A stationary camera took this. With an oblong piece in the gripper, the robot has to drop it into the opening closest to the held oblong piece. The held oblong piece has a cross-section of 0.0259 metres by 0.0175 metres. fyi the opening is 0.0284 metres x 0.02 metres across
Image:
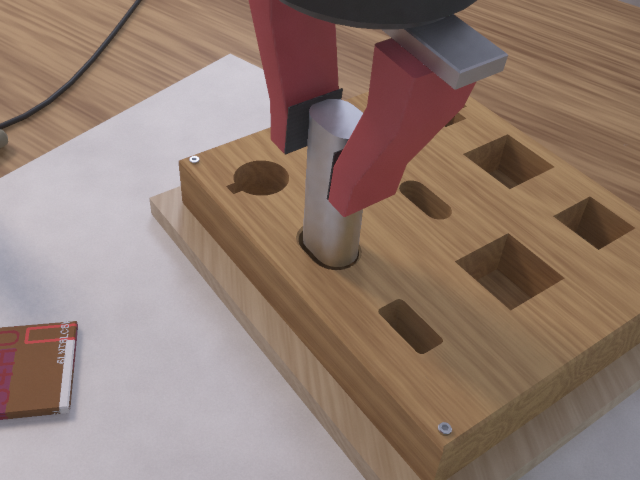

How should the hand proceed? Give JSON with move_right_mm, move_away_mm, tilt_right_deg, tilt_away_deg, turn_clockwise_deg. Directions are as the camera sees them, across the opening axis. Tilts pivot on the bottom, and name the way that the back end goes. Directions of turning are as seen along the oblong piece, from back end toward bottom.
{"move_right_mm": -0.6, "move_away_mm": 0.7, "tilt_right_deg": 0, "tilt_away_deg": 0, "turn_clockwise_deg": 0}

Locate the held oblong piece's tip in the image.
(330, 245)

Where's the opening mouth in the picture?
(328, 244)

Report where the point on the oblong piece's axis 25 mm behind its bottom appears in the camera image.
(334, 199)

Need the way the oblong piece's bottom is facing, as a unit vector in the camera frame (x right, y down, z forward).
[-0.05, 0.72, 0.69]

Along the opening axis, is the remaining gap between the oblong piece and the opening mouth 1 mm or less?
yes

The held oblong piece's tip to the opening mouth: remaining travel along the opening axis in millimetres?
0.2 mm

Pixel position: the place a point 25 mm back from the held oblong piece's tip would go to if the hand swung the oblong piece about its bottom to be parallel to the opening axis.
(334, 199)

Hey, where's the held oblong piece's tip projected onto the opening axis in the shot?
(328, 244)

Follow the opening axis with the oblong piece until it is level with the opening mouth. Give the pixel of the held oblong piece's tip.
(330, 245)
